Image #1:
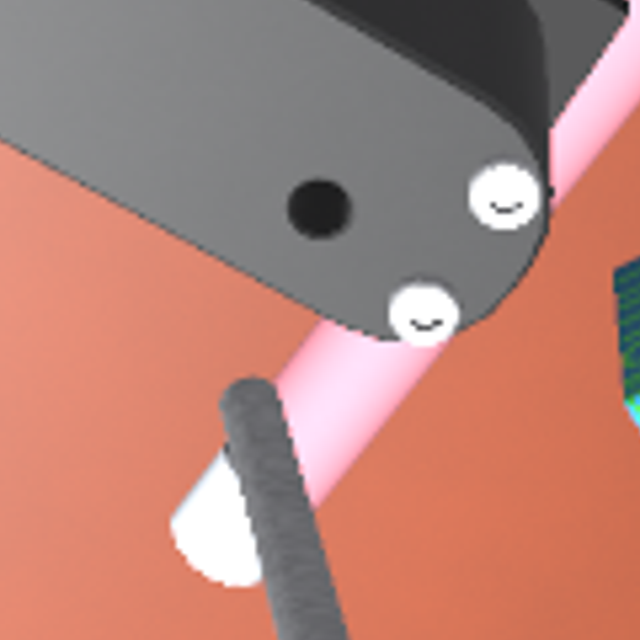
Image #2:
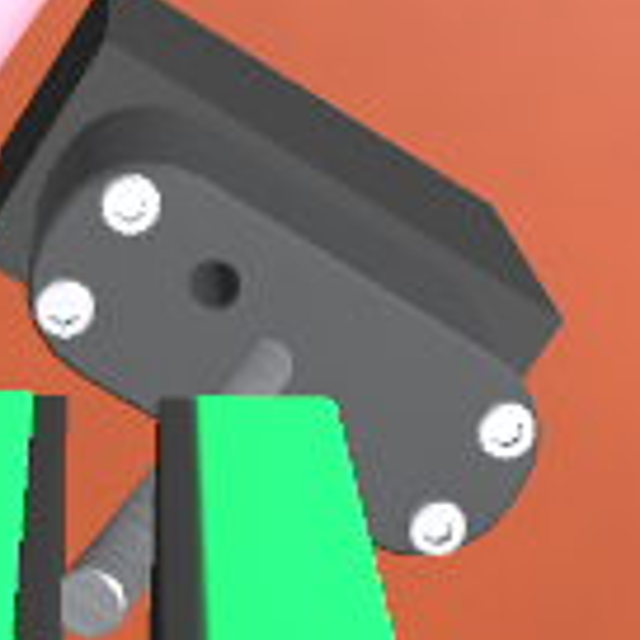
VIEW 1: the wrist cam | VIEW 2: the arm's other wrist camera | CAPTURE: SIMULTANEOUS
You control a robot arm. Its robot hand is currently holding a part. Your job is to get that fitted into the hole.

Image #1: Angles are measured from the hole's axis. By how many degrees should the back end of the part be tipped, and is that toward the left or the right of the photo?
13°, toward the left.

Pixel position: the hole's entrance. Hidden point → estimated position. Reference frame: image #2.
x=213, y=286

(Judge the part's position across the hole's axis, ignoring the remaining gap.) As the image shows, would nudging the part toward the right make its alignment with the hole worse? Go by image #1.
No

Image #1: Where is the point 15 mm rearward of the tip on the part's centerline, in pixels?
x=285, y=533

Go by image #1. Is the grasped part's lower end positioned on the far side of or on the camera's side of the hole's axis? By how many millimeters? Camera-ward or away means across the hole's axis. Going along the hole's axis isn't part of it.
1.6 mm to the far side

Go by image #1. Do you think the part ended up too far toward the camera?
No

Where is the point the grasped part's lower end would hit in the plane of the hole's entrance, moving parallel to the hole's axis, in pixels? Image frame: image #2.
x=251, y=276

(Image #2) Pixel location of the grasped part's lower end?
x=267, y=364

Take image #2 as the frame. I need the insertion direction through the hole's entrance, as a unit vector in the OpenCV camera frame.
[-0.01, -0.31, 0.95]

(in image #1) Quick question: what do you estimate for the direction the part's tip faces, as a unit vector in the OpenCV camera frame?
[-0.22, -0.67, 0.71]

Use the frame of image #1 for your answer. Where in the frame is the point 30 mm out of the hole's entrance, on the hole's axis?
x=299, y=408

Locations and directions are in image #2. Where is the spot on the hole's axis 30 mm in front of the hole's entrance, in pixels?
x=225, y=386

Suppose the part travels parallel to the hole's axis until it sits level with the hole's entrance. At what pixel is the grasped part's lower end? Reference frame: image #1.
x=274, y=221

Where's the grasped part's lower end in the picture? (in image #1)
x=249, y=401

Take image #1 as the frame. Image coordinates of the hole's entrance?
x=320, y=209

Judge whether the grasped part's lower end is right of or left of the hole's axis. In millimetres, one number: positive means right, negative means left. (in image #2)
3.7

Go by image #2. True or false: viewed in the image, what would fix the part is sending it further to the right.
False
